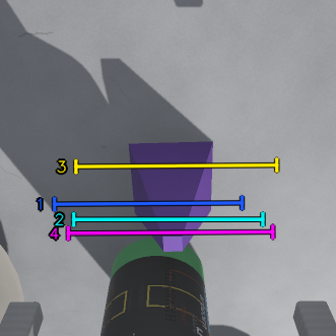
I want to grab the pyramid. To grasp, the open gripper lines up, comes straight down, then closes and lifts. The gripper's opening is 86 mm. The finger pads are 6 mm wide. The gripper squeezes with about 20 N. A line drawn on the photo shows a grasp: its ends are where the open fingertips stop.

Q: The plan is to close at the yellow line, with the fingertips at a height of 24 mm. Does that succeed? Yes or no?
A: No
